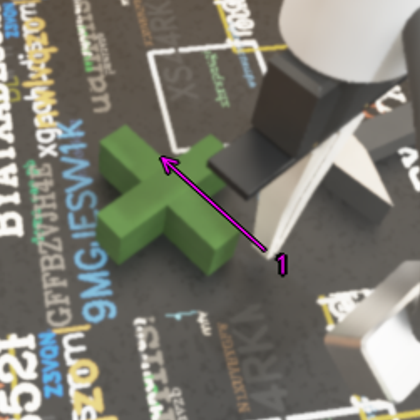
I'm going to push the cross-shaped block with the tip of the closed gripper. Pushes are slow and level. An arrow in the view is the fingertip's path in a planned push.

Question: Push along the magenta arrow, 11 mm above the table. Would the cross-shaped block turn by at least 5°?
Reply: Yes
